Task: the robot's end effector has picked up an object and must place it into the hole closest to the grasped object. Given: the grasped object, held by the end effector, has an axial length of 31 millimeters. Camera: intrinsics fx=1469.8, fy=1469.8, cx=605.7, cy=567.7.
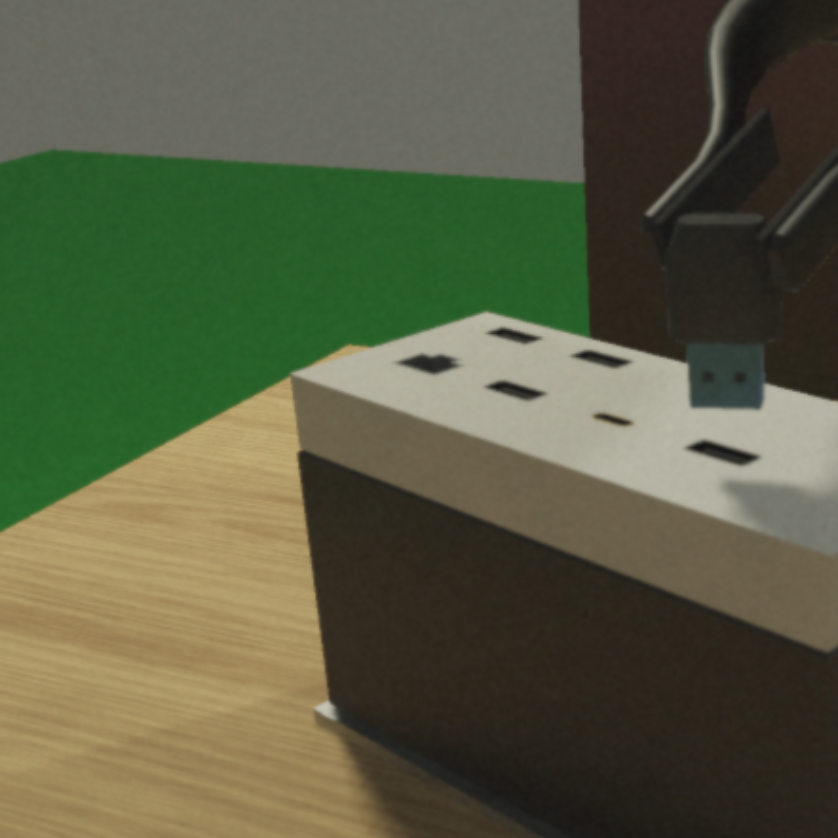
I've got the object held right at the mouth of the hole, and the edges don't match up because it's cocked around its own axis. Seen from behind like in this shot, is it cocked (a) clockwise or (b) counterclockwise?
b
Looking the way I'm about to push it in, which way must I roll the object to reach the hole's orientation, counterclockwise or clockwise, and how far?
Clockwise, 29°.
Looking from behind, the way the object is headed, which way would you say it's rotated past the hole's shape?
Counterclockwise.
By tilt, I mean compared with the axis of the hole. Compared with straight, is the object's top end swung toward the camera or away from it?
The top end is swung toward the camera.
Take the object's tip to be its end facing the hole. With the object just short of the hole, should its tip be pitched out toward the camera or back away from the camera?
Out toward the camera
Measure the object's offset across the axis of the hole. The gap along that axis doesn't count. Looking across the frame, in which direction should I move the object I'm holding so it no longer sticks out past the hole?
To the left.
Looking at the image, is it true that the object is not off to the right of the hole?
No
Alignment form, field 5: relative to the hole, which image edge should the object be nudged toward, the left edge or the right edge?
Left edge
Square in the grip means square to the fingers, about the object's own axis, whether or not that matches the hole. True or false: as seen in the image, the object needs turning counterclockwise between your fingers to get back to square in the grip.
False
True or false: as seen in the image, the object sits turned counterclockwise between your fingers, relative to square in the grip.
True
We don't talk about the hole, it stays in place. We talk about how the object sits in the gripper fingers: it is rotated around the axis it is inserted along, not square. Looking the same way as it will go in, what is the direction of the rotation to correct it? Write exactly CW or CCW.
CW
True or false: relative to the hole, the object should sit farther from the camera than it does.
True
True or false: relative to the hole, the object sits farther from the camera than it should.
False
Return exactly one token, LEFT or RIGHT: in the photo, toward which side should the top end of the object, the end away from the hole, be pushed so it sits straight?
RIGHT
